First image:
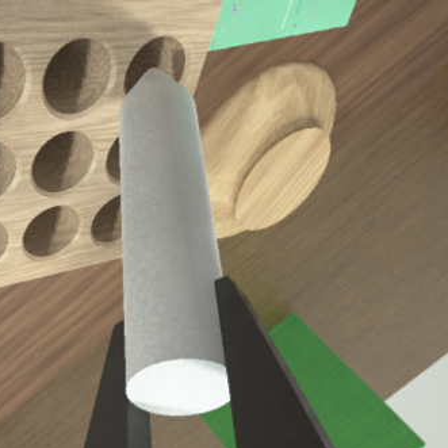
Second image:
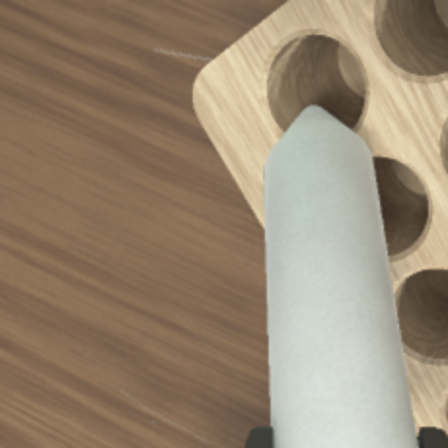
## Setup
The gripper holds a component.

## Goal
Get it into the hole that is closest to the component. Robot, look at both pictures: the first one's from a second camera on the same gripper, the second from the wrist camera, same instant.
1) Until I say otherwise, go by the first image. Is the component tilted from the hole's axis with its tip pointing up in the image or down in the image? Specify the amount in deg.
up, 22°
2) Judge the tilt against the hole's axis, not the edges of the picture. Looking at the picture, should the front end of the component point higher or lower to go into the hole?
lower
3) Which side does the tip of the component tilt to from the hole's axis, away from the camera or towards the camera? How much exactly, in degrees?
away, 22°
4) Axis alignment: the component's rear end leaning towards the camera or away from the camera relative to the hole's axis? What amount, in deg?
towards, 22°
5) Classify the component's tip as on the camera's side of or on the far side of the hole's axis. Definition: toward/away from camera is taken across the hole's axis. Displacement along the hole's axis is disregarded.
camera's side
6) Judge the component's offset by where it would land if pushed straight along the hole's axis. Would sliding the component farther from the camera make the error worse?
No
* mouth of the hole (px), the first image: (157, 74)
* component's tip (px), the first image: (153, 76)
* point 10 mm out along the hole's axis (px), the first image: (174, 89)
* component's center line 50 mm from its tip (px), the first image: (162, 177)
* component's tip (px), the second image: (312, 117)
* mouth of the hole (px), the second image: (312, 93)
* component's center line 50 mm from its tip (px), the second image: (326, 262)
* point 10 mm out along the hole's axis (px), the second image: (297, 103)
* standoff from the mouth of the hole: 3.3 mm
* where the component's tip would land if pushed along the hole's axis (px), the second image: (317, 114)
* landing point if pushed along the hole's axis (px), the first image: (148, 71)
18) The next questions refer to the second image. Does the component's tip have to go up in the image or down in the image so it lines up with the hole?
up
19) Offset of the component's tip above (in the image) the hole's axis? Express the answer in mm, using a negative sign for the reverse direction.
-4.4
